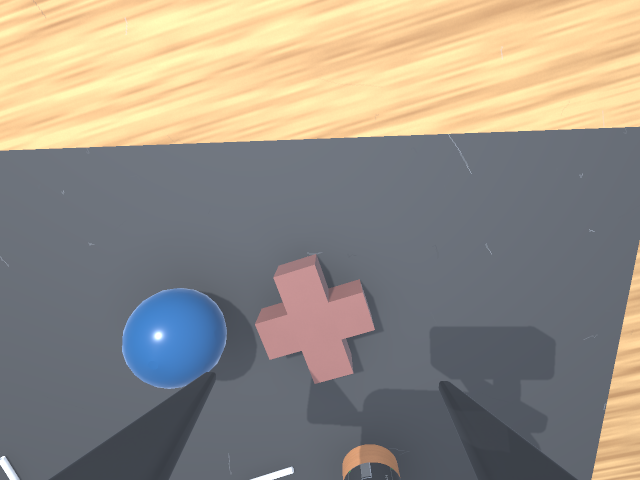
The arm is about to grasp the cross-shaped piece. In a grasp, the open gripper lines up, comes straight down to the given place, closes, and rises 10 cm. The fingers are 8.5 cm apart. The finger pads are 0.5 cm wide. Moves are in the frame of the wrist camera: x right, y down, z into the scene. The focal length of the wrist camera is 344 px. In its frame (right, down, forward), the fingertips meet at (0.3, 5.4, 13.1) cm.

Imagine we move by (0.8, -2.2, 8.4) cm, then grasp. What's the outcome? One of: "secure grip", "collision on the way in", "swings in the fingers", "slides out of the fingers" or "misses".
secure grip
